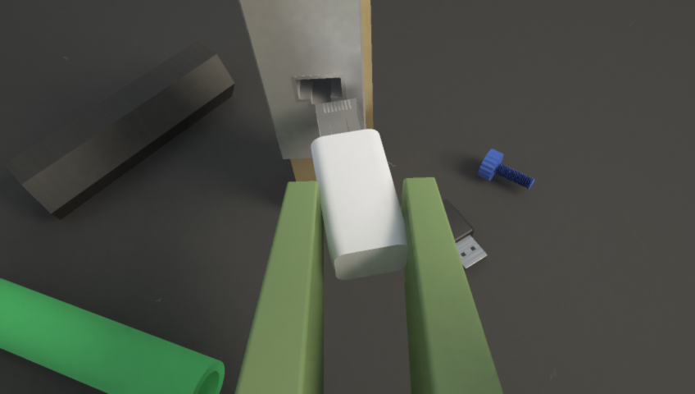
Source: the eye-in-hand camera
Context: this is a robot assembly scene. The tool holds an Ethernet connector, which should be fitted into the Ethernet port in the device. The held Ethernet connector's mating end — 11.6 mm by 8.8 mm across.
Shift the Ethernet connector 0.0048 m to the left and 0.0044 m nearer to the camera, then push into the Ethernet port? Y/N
No. Swing the Ethernet connector's rear end 10 deg to the left, pivoting on its tip. Then make that move, and slide it straight in.
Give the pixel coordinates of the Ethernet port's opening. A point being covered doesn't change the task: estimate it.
[319, 88]
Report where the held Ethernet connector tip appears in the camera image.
[336, 109]
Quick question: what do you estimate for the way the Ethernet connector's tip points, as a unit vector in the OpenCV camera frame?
[-0.18, -0.81, 0.56]
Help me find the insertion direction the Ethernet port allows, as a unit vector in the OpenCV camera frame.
[-0.01, -0.83, 0.56]
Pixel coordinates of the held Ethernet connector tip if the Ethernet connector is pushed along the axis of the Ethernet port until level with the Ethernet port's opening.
[336, 100]
